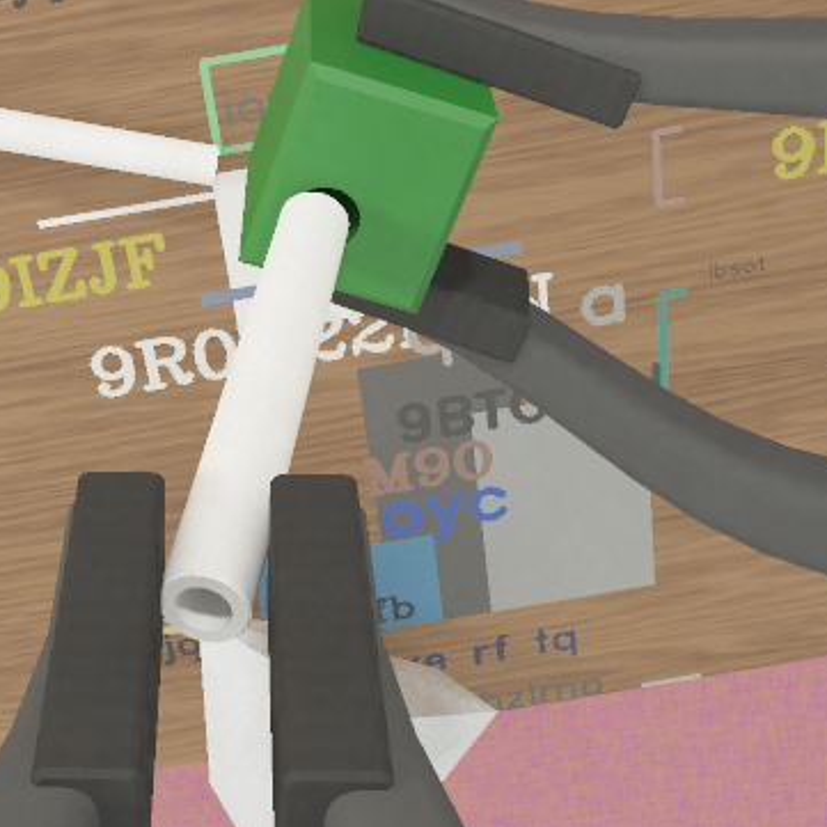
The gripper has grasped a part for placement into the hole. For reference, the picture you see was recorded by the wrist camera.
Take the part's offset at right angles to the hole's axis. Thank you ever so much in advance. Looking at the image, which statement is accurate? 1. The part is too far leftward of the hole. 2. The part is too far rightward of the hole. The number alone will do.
1

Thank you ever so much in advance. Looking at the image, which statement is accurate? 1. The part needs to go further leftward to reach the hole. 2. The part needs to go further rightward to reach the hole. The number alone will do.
2

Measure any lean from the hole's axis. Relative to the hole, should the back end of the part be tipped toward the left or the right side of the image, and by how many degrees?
Toward the right side, 9 degrees

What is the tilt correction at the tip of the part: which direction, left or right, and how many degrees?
Left, 9°

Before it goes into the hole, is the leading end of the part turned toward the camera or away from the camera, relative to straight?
toward

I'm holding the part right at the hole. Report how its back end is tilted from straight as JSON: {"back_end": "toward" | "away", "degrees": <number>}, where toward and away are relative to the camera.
{"back_end": "away", "degrees": 5}

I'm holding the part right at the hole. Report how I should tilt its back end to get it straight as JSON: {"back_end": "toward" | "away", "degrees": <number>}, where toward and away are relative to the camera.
{"back_end": "toward", "degrees": 5}
